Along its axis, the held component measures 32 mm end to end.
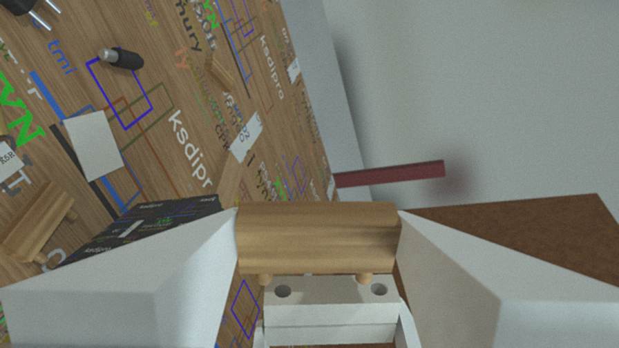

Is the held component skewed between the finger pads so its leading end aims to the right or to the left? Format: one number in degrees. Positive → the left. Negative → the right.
1
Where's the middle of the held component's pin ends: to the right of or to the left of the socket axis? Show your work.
Leading end at [313, 279], socket at [331, 289]
Gap along the axis ≈ 5.6 mm
Pushed straight in, it lands at [313, 290]
Its miss has a component of 17.6 px to the left
Scale that way ≈ 2.72 px/mm
Offset = 17.6 / 2.72 = 6.5 mm
Final answer: left
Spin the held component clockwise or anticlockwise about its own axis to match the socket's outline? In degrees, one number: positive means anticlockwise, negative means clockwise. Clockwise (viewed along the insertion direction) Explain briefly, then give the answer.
Across its leading end, its midline runs from [256, 280] to [370, 279]
Matched to the socket, that would run from [256, 280] to [370, 278]
So it's rolled about 1° clockwise
Final answer: 1
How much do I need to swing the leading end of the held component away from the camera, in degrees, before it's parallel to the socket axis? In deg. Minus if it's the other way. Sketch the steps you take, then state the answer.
If it were straight, the held component would be seen about 43° from end-on
It's seen about 39° from end-on
Its rear end leans 43 - 39 = 4° nearer to the camera, so its leading end points further from the camera
Final answer: -4
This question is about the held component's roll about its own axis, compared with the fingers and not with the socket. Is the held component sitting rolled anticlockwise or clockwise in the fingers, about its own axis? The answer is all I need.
anticlockwise
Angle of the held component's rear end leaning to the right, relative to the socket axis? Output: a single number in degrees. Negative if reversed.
1
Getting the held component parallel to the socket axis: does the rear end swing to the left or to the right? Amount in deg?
left, 1°
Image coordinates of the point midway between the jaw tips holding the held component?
[316, 223]
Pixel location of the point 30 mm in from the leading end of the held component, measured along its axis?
[318, 217]
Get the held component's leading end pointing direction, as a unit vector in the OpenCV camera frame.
[-0.03, 0.82, 0.57]
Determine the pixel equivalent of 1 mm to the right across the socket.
2.7
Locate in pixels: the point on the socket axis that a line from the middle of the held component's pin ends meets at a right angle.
[332, 278]
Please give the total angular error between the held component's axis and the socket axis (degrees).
4°
